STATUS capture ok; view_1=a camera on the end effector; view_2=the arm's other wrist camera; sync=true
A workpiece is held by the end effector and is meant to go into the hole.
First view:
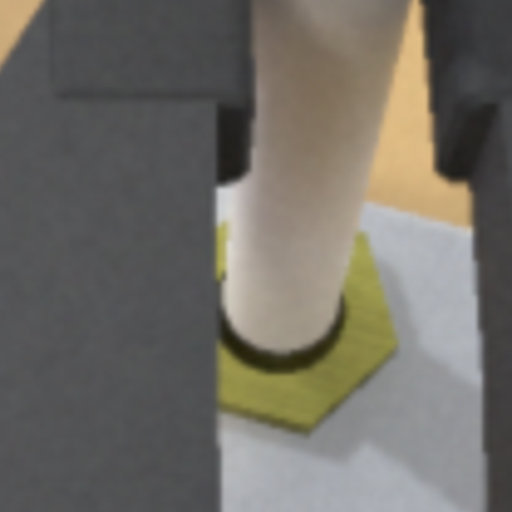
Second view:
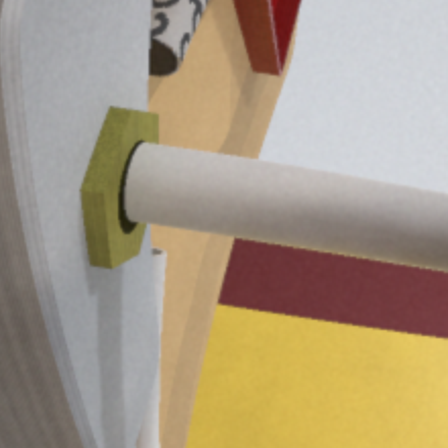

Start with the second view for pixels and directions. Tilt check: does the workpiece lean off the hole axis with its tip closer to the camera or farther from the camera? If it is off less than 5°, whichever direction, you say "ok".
ok
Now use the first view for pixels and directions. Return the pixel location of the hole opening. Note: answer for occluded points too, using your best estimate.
x=278, y=310
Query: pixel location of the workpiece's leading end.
x=281, y=297
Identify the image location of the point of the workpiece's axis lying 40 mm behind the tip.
x=315, y=73
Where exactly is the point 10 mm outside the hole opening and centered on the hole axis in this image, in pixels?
x=285, y=267
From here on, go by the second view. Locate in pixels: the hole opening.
x=134, y=187
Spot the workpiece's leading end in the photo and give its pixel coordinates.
x=138, y=181
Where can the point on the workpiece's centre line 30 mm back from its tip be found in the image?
x=365, y=218
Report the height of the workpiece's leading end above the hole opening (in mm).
0.2 mm
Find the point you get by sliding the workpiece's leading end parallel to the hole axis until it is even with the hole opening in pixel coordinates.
x=137, y=181
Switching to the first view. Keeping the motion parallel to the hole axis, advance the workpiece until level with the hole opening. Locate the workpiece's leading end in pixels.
x=281, y=298
